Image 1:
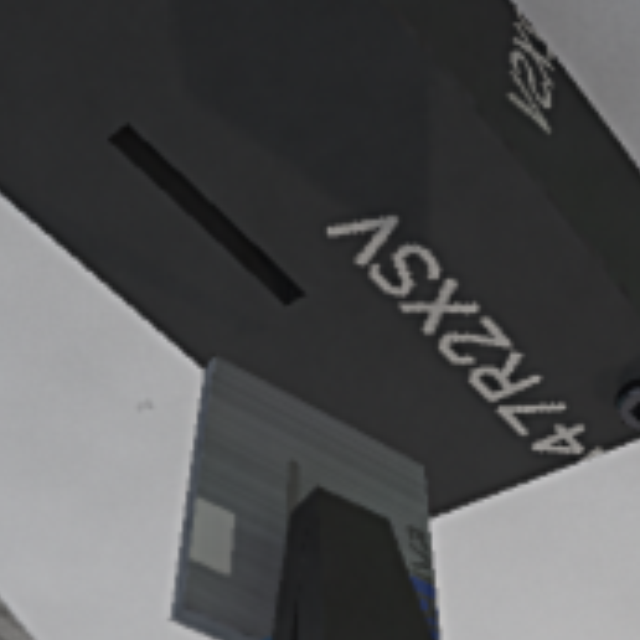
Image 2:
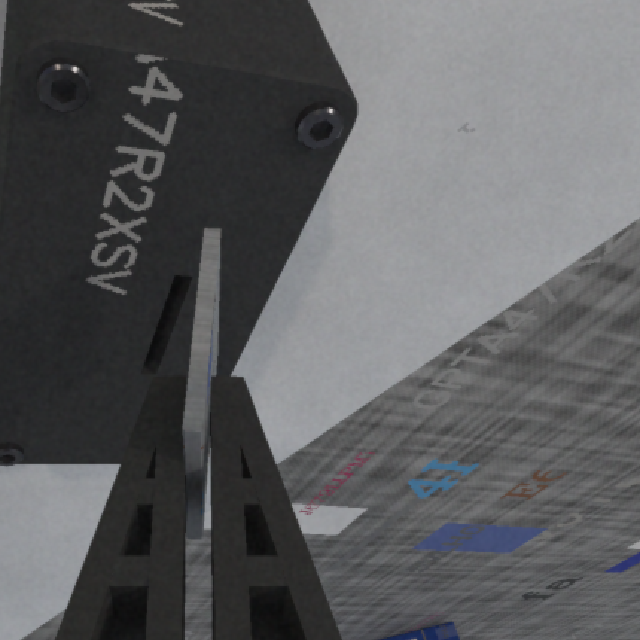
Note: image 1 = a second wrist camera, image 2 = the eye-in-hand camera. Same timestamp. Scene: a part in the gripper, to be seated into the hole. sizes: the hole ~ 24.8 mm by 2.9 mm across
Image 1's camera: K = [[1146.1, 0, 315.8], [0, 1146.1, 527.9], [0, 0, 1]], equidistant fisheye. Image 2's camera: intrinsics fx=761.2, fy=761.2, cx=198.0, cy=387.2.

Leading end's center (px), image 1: [317, 418]
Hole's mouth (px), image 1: [210, 218]
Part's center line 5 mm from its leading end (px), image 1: [317, 450]
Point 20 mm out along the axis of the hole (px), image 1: [152, 362]
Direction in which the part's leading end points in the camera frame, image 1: [0.00, -0.68, 0.74]
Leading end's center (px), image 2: [211, 294]
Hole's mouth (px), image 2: [164, 328]
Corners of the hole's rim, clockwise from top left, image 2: [174, 275], [192, 276], [156, 374], [140, 374]
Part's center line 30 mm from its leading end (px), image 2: [194, 476]
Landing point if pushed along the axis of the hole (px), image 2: [199, 244]
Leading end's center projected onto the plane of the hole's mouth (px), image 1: [335, 345]
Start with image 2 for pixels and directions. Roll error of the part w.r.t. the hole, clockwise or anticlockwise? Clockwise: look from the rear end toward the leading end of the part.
Anticlockwise
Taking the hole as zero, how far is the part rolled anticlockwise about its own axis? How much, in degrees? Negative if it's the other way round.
16
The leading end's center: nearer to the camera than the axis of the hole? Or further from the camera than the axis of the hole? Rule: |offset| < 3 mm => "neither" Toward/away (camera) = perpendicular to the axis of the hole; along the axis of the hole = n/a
Nearer
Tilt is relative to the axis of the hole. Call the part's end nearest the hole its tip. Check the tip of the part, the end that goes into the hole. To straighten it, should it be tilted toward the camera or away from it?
Toward the camera
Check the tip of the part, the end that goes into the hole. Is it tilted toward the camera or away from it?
Away from it
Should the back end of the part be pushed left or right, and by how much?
Right, 13°
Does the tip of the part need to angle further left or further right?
Further left
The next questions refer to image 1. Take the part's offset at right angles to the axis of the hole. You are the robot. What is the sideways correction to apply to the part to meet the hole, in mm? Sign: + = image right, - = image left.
-15.5 mm
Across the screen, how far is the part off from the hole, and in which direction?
15.5 mm to the right
